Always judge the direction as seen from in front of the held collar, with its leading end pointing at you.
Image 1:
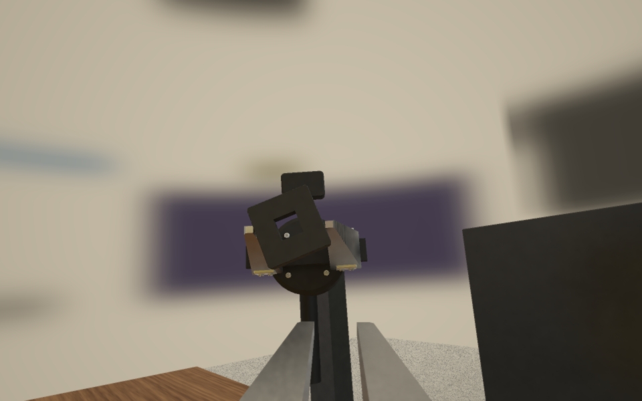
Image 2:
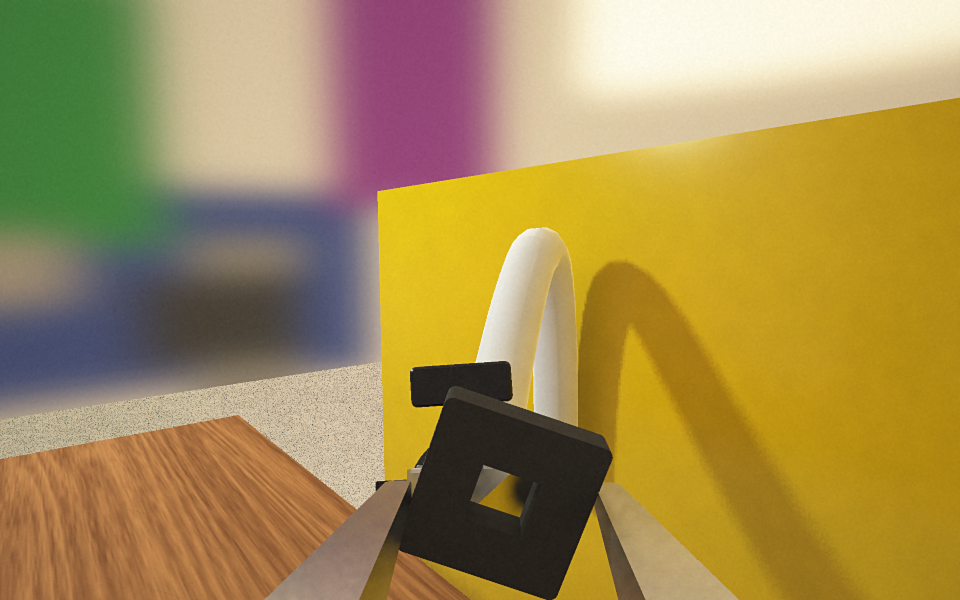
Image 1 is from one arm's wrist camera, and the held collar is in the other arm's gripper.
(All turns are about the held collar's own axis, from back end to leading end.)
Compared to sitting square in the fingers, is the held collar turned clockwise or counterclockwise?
counterclockwise
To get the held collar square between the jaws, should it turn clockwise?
yes
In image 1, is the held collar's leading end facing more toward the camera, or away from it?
toward
